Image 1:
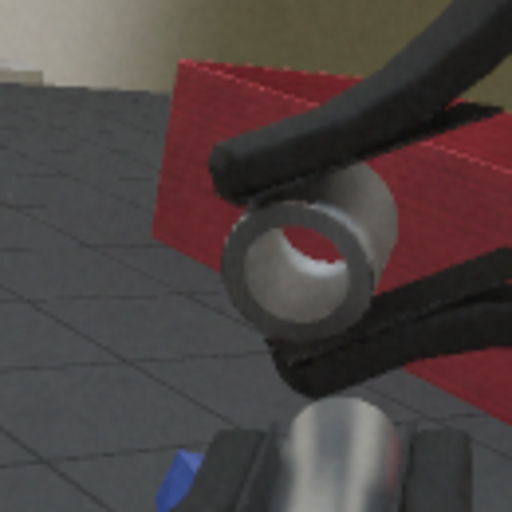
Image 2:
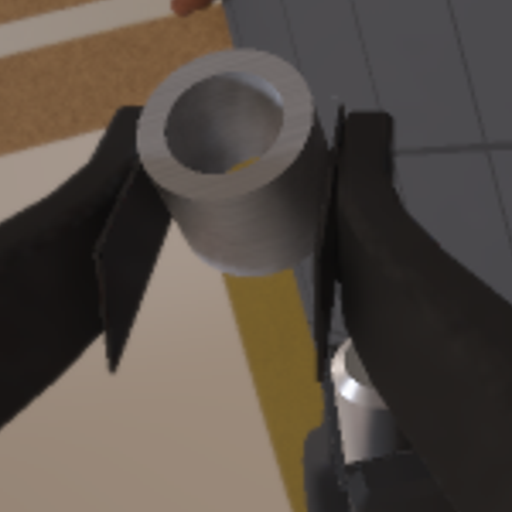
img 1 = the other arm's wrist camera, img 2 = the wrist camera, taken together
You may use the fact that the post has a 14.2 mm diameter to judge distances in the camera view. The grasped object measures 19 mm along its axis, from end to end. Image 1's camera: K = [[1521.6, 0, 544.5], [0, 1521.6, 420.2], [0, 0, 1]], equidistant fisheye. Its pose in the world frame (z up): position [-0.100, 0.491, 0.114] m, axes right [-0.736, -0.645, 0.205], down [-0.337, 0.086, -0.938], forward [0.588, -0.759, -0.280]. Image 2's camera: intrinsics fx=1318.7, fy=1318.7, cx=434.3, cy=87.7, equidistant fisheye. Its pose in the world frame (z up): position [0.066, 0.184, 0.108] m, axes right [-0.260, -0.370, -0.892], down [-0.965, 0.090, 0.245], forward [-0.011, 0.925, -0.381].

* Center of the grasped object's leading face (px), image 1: (296, 275)
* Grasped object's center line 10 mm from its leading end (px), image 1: (312, 244)
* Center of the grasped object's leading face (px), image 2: (260, 204)
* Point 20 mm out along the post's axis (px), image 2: (371, 275)
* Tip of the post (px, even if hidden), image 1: (343, 443)
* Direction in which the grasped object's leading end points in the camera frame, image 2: [0.13, 0.59, 0.80]
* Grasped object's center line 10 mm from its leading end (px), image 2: (242, 163)
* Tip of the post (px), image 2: (379, 359)
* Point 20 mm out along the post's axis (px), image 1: (353, 383)
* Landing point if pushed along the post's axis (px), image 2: (284, 334)

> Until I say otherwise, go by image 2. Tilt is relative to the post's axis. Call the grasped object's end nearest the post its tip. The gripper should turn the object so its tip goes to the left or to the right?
So the tip goes to the left.

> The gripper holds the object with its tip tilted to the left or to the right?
The tip is tilted to the right.

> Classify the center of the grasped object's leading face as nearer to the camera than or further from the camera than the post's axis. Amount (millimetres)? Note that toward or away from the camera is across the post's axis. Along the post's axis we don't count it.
Further, 7 mm

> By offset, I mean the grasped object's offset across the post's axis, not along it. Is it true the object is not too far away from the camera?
No

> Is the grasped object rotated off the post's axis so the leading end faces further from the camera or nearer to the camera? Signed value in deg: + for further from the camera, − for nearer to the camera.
9

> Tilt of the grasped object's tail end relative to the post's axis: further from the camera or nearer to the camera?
Nearer
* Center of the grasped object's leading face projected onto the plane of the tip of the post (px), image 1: (272, 349)
